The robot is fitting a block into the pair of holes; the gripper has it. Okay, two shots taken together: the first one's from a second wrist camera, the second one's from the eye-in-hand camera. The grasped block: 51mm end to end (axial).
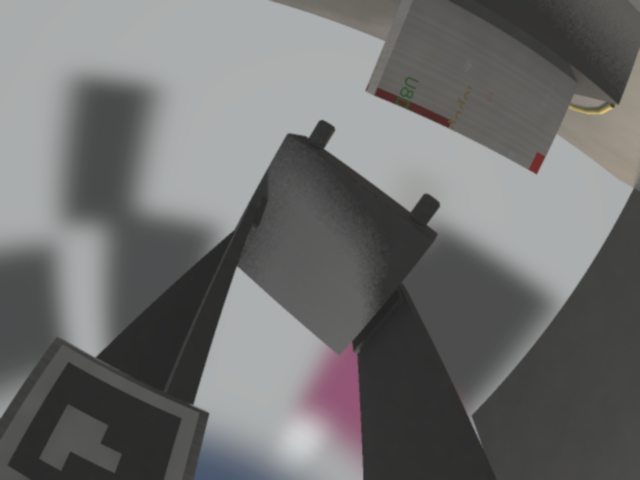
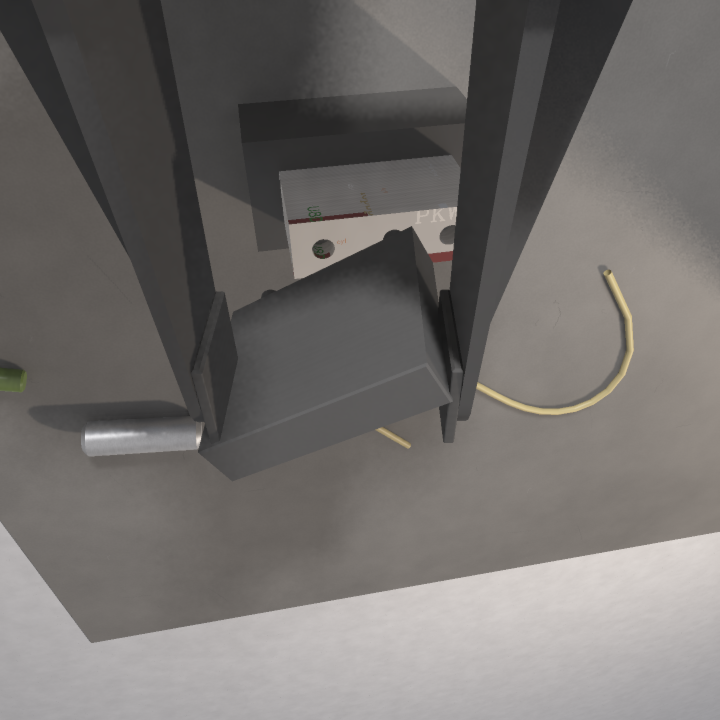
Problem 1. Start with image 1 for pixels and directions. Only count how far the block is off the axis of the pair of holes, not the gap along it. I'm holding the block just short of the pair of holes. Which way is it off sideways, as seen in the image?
Left.
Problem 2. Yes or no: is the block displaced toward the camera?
Yes
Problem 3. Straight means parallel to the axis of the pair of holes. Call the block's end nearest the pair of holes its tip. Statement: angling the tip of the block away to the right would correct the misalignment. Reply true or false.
false
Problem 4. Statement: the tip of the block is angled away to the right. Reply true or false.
true
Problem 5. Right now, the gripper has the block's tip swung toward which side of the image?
Right
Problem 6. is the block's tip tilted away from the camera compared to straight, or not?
yes
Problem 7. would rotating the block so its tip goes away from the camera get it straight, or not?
no
